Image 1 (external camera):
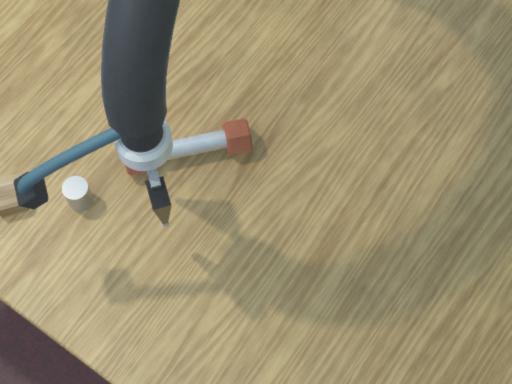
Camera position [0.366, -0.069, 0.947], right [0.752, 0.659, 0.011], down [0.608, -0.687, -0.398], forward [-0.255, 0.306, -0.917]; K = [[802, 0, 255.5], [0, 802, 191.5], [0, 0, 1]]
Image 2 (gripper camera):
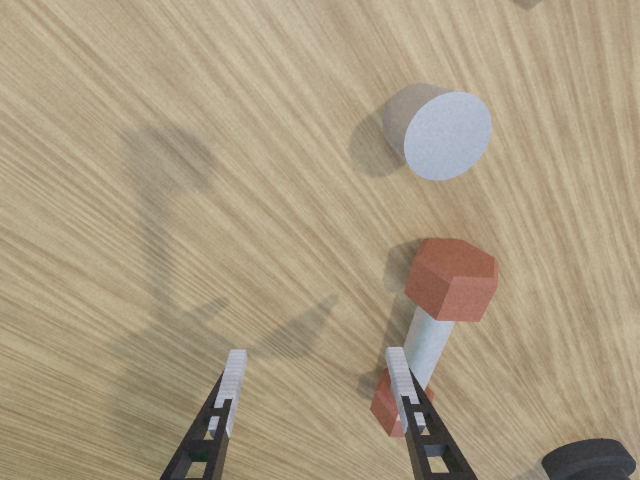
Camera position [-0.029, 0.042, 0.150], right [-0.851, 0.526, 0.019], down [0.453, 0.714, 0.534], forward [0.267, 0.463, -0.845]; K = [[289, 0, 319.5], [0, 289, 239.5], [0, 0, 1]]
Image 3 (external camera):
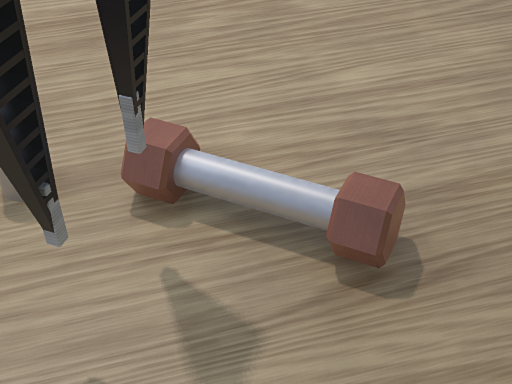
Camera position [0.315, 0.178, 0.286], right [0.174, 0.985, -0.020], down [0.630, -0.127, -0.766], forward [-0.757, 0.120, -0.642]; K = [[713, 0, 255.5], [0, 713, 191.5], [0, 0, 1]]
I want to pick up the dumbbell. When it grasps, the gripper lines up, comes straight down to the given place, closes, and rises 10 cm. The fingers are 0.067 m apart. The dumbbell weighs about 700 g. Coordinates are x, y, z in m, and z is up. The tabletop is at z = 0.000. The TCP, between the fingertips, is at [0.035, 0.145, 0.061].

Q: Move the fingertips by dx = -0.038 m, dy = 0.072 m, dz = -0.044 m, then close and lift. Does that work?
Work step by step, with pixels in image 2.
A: Open fingertips: [369, 334] and [466, 333]
Their height above the table: 0.018 m
Way in: clear.
The fingers overlap it by 0.015 m from their tips.
Width at the pads: 0.023 m
Once gripped, the pads press on it head-on.
Weight: about 700 g
Center of mass: [421, 350], 0.013 m horizontally from the middle of where it's gripped
The pads can hold that.
Answer: Yes
